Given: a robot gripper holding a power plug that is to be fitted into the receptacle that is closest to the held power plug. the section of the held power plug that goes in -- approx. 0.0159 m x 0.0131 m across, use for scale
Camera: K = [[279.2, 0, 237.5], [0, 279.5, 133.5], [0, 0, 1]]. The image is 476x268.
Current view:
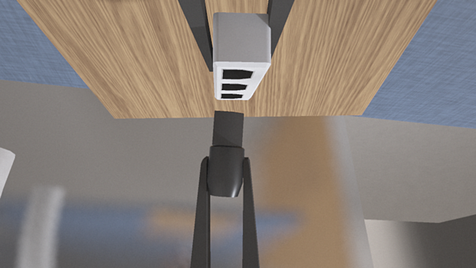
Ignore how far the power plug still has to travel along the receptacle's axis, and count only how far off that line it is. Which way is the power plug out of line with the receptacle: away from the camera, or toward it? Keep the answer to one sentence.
It is out of line away from the camera.
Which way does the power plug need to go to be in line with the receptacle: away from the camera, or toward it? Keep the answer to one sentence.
It needs to go toward the camera.
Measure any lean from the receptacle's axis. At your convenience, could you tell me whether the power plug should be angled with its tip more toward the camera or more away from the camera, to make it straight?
Toward
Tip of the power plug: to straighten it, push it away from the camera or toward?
Toward
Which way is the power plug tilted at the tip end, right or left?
Right
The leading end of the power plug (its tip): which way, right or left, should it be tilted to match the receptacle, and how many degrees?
Left, 4°
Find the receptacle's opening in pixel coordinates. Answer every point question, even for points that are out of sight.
(237, 74)
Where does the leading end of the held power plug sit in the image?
(229, 114)
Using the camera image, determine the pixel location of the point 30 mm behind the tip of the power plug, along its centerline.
(225, 179)
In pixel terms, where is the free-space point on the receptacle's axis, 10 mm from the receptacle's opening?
(237, 96)
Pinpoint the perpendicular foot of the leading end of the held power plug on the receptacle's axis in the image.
(237, 113)
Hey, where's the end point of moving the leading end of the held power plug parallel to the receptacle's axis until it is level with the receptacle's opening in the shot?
(229, 77)
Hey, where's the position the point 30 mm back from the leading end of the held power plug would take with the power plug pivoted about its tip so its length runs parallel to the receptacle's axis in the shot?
(229, 179)
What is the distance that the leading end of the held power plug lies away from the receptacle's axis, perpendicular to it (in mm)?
5.9 mm
